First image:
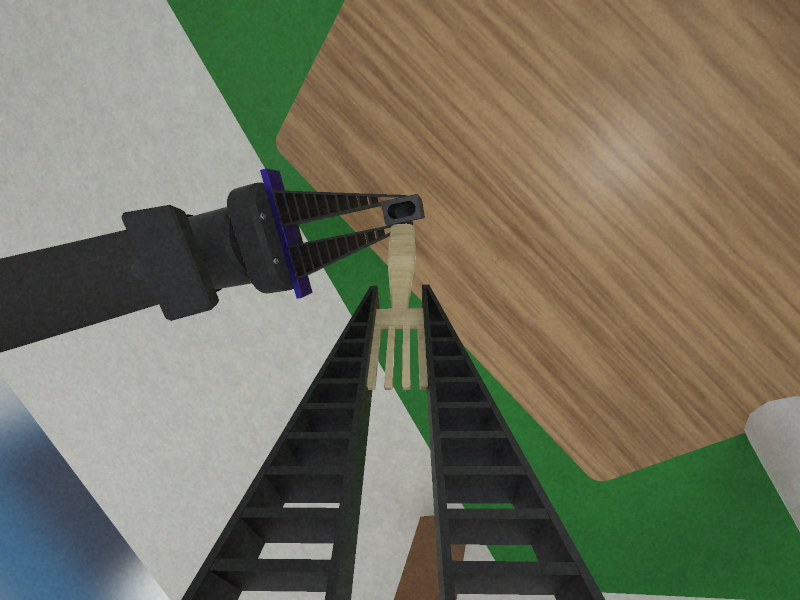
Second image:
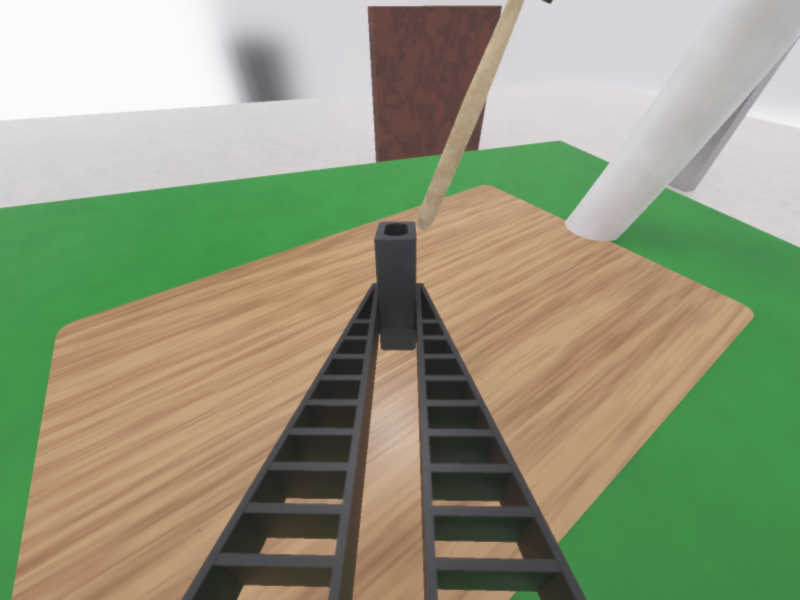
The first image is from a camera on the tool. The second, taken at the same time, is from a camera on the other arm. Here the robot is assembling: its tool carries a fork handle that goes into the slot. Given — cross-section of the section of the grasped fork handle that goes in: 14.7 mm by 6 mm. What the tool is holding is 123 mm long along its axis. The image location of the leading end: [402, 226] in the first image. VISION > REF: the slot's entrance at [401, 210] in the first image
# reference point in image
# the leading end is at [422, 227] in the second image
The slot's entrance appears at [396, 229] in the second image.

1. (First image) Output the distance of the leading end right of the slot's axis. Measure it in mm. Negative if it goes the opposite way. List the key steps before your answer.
Leading end at [402, 226], slot at [401, 210]
Gap along the axis ≈ 1.0 mm
Pushed straight in, it lands at [402, 226]
Its miss has a component of 1.4 px right
Scale that way ≈ 1.59 px/mm
Offset = 1.4 / 1.59 = 0.9 mm
=> 0.9
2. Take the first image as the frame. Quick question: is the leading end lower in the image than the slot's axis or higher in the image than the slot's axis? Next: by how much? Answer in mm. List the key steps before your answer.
Leading end at [402, 226], slot at [401, 210]
Gap along the axis ≈ 1.0 mm
Pushed straight in, it lands at [402, 226]
Its miss has a component of 16.5 px down in the image
Scale that way ≈ 1.66 px/mm
Offset = 16.5 / 1.66 = 9.9 mm
=> lower, 9.9 mm
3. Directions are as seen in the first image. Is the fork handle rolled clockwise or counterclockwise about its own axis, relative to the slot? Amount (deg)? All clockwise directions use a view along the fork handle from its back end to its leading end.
clockwise, 10°
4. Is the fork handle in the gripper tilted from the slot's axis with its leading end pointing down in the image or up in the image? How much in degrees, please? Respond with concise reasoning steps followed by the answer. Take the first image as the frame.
Leading end at [402, 226]
50 mm back along its center line: [401, 266]
If it were straight, that would be at [391, 229]
The difference has a component of 37.6 px down in the image
At about 2.1 px/mm, that's 37.6 / 2.1 = 17.9 mm
Its back end leans asin(17.9 / 50) = 21° that way, so its leading end points up in the image
=> up, 21°
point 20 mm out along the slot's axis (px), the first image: [397, 209]
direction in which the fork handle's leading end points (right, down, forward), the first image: [0.02, -0.59, 0.81]
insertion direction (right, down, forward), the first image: [0.11, -0.26, 0.96]
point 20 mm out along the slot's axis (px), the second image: [395, 172]
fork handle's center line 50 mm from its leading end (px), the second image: [486, 73]
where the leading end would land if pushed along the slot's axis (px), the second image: [422, 229]
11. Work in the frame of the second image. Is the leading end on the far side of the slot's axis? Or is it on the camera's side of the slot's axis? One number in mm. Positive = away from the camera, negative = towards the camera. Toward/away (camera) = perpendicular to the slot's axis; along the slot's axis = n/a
-1.0
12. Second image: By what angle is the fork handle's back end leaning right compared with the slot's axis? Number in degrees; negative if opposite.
22
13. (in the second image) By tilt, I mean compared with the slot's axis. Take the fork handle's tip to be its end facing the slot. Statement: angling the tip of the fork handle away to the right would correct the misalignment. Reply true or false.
true
